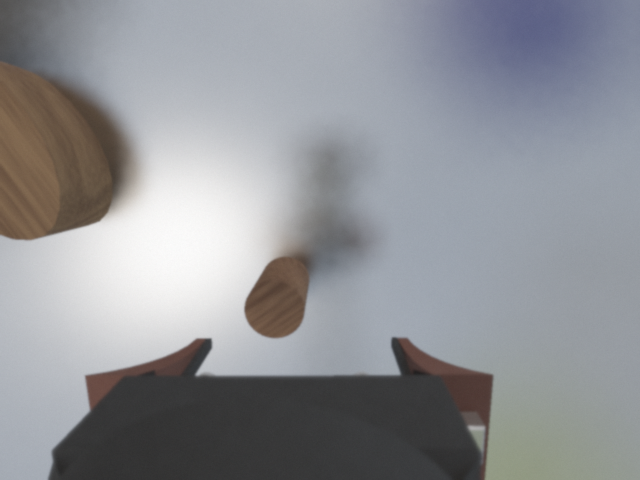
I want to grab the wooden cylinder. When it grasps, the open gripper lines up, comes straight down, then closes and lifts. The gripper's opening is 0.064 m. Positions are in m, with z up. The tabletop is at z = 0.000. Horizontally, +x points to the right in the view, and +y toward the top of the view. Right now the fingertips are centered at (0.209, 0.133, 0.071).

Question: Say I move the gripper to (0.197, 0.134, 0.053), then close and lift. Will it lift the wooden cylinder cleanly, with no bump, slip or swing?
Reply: No

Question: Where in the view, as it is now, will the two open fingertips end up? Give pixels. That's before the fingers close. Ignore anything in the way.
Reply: (196, 320) and (354, 319)

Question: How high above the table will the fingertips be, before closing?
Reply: 0.053 m
